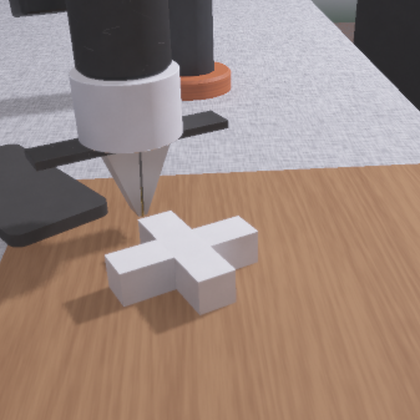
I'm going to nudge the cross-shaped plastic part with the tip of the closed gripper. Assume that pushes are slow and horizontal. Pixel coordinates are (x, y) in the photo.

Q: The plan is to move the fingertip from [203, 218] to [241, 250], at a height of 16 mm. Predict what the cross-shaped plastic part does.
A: It slides, and turns clockwise by about 40° (seen from above).
